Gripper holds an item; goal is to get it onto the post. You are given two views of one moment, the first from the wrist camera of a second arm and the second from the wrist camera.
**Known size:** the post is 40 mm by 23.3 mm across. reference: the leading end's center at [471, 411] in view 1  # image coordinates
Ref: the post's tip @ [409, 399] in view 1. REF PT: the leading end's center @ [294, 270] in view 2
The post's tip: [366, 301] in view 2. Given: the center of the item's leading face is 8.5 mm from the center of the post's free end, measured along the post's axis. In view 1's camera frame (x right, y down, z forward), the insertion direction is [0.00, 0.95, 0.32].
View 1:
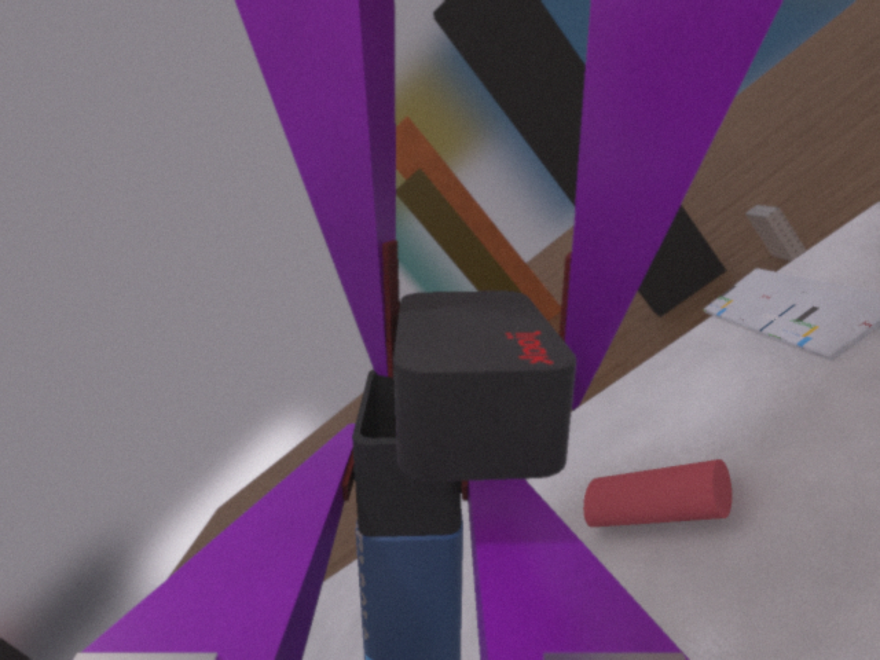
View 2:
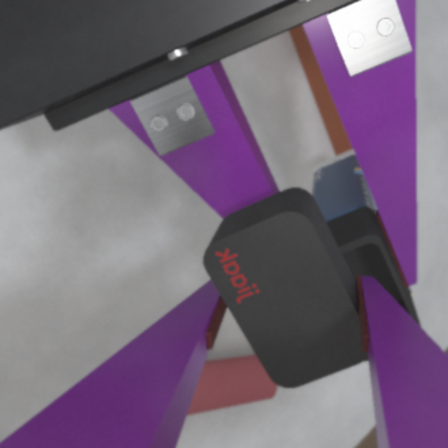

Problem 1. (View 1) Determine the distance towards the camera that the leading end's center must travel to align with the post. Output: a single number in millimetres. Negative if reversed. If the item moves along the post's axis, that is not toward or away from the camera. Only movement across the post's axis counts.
-22

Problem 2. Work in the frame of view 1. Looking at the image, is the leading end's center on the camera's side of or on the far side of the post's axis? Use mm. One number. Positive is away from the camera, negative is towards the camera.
-22

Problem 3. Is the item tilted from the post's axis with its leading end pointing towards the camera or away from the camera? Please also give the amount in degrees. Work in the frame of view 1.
away, 1 degree

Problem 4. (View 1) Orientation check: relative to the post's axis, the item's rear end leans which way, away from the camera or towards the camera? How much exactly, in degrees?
towards, 1 degree

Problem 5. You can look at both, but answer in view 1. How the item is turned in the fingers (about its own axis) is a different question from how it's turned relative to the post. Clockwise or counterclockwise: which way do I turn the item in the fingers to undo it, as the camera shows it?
clockwise

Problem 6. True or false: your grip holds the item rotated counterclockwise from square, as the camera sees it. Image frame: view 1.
True

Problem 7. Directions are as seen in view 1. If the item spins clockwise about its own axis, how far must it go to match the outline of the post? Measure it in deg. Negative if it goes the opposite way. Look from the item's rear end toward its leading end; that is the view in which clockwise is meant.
0

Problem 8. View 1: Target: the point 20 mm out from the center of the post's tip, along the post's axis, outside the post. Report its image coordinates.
[407, 321]

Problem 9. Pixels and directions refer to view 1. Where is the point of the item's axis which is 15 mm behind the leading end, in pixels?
[472, 339]

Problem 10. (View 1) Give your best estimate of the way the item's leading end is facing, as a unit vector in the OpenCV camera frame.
[0.00, 0.94, 0.33]

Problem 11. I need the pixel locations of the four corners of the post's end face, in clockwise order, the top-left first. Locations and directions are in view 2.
[303, 261], [377, 231], [426, 339], [357, 364]

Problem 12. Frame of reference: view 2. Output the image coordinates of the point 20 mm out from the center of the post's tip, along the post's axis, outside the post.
[372, 342]

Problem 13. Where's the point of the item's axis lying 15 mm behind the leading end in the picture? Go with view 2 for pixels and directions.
[291, 298]

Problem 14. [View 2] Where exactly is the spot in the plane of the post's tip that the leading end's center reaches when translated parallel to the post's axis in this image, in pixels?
[296, 256]

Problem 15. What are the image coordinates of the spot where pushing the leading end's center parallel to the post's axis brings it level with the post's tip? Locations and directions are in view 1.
[470, 449]
